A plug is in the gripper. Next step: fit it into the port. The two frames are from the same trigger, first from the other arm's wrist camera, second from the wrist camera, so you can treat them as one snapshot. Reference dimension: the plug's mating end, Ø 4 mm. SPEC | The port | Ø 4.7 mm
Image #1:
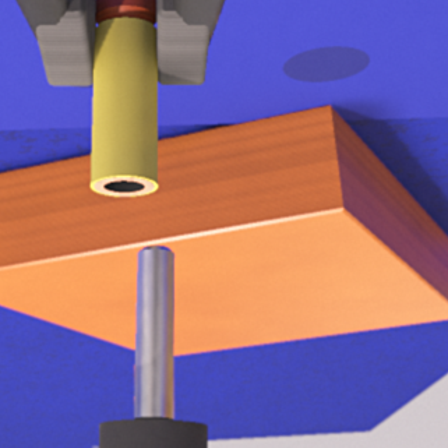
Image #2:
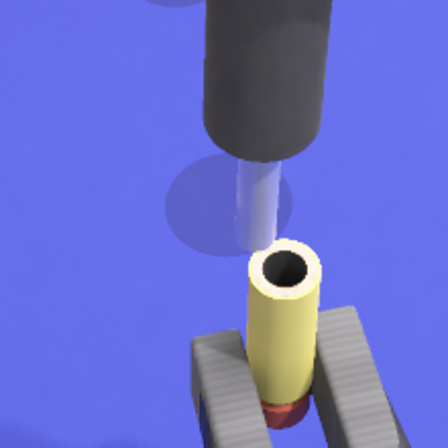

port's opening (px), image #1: (124, 186)
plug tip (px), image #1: (156, 248)
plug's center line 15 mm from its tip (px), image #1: (154, 393)
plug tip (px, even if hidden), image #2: (254, 239)
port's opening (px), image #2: (284, 269)
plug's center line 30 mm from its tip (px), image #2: (267, 23)
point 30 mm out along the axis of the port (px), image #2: (296, 68)
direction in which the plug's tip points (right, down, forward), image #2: [-0.06, 0.77, 0.63]
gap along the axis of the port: 7 mm
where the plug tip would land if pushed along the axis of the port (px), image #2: (253, 283)
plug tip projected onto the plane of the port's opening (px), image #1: (156, 183)

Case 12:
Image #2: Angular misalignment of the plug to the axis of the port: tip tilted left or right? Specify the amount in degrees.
left, 1°

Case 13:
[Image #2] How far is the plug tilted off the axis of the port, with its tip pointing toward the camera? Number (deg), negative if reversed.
1
